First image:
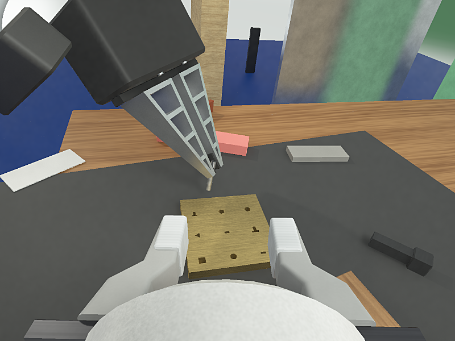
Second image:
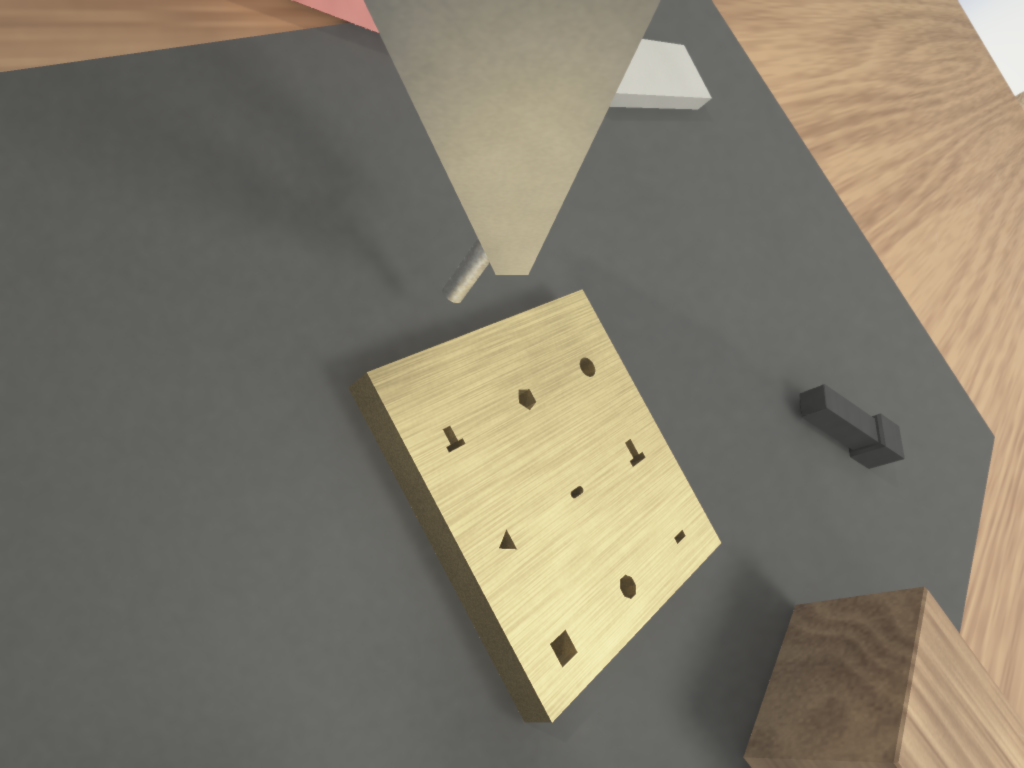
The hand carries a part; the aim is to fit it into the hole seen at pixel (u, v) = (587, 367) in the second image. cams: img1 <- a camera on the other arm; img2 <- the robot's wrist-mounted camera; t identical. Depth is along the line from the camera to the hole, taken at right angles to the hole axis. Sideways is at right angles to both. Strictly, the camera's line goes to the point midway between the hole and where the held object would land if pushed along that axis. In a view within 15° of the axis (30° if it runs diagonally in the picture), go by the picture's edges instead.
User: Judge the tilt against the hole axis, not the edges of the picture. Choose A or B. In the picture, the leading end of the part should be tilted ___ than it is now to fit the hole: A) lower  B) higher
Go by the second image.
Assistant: B
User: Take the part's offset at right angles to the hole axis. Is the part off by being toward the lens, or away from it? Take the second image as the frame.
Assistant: Toward the lens, 27 mm.
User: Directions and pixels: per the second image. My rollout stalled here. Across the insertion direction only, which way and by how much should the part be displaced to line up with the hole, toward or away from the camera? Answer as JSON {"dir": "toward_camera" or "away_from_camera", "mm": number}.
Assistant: {"dir": "away_from_camera", "mm": 27}
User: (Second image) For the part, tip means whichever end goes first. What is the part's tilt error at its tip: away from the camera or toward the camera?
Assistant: The tip is off by 12.2° toward the camera.
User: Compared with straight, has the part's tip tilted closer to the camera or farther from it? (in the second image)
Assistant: Closer to the camera.
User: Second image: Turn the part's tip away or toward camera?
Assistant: away
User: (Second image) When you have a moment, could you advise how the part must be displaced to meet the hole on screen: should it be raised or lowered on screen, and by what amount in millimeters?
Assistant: Lowered, 31 mm
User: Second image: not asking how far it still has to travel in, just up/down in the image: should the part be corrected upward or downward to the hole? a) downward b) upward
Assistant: a
